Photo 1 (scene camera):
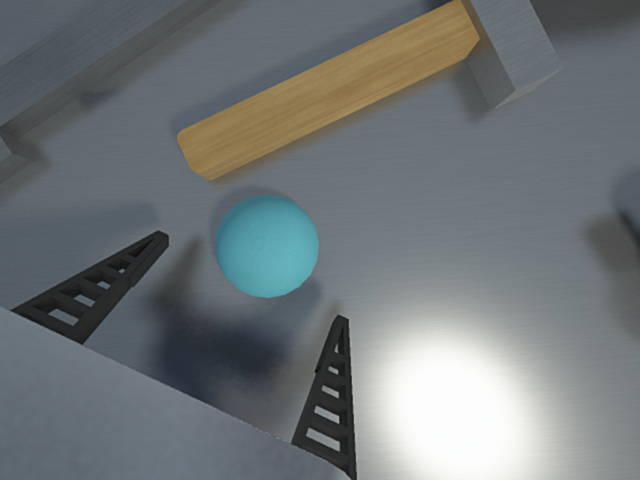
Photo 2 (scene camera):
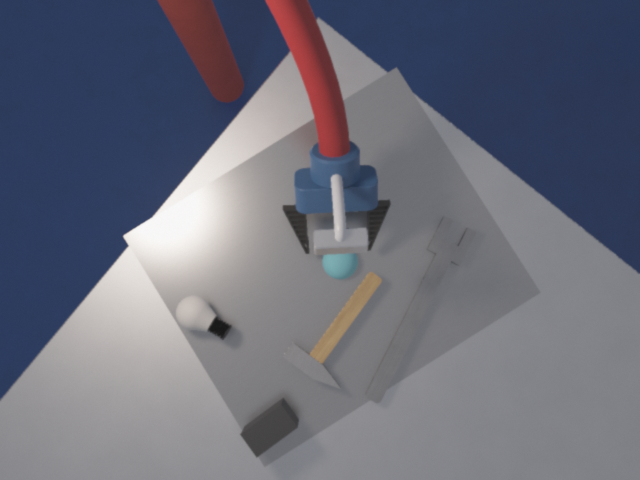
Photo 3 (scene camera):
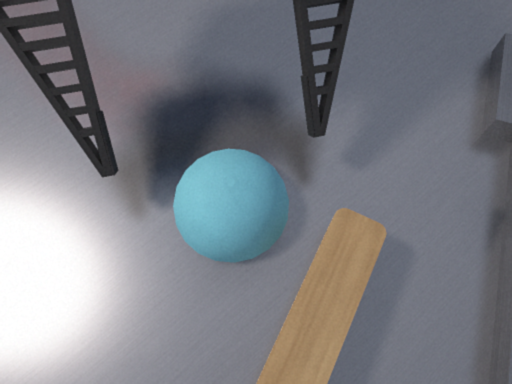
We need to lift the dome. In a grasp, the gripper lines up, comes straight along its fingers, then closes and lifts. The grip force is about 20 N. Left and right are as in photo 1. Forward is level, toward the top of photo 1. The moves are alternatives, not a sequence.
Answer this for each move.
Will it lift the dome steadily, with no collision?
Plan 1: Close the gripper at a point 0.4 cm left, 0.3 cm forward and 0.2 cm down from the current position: No
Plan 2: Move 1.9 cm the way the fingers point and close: Yes
